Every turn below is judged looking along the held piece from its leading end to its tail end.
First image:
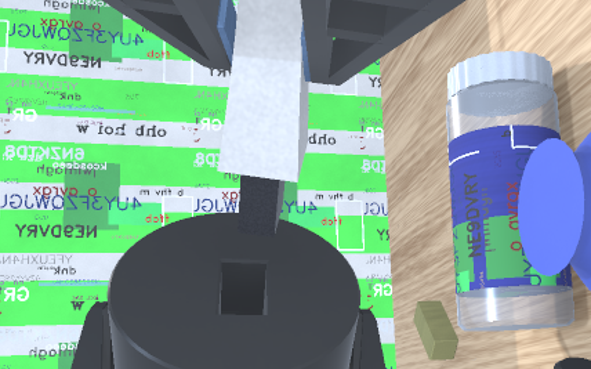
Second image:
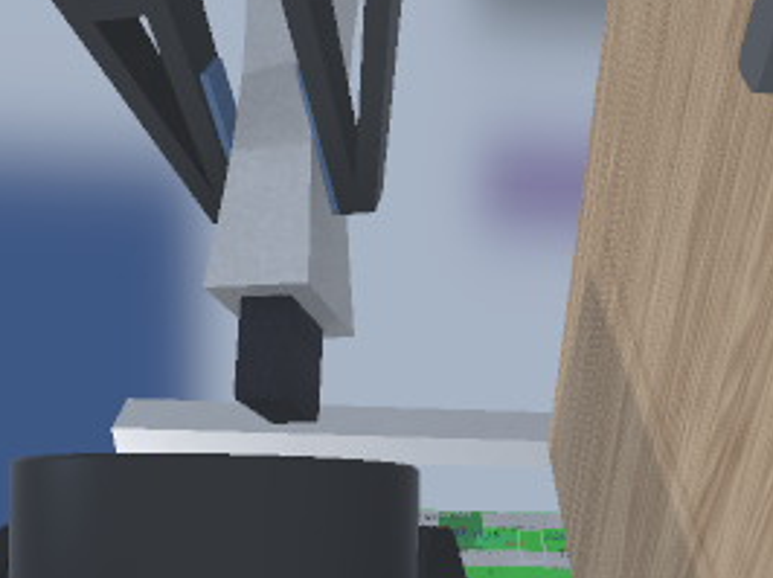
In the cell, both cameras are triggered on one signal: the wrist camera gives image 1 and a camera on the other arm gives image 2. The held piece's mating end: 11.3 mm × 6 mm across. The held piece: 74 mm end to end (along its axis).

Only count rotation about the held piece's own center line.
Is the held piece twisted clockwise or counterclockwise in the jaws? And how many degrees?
0°

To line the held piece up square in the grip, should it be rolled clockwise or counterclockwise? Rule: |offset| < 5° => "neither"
neither
